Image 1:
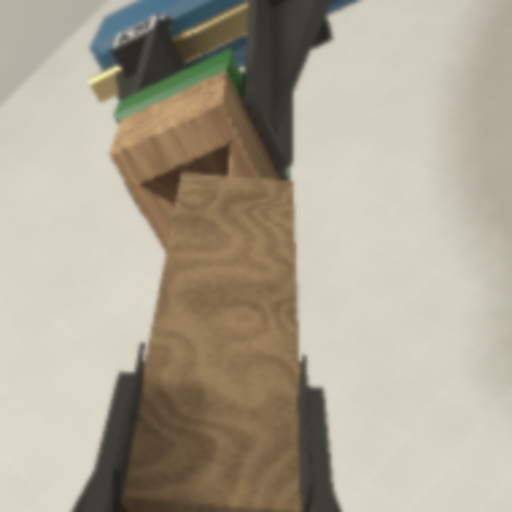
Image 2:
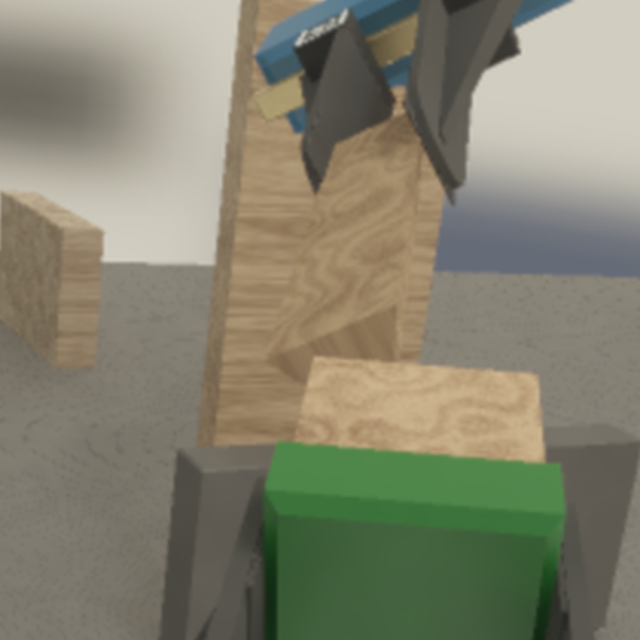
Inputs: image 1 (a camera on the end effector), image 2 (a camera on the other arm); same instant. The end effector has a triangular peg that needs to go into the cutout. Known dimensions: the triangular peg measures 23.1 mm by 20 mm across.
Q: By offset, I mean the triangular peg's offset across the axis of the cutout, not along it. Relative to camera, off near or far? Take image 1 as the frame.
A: Near
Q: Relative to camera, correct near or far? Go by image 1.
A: Far
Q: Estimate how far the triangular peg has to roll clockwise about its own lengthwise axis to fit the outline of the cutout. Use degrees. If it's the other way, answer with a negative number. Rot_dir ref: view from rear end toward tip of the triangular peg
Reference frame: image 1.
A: -30
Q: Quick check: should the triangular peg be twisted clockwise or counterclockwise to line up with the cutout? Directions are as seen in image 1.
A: counterclockwise
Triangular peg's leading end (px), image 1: (235, 206)
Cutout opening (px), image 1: (197, 190)
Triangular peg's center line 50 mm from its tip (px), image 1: (225, 330)
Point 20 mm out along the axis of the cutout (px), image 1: (191, 227)
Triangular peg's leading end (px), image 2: (350, 368)
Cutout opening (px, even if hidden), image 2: (417, 470)
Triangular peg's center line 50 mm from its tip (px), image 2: (374, 241)
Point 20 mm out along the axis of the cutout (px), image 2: (423, 398)
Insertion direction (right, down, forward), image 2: [-0.06, 0.51, -0.86]
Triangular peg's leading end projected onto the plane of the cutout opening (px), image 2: (334, 450)
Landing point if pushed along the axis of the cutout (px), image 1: (238, 162)
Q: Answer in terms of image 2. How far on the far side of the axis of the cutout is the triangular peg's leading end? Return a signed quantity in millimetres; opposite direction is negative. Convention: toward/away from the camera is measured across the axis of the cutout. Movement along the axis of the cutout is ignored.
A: -1.4
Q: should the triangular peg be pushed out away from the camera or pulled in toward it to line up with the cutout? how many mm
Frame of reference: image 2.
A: pushed out away from the camera, 1.4 mm
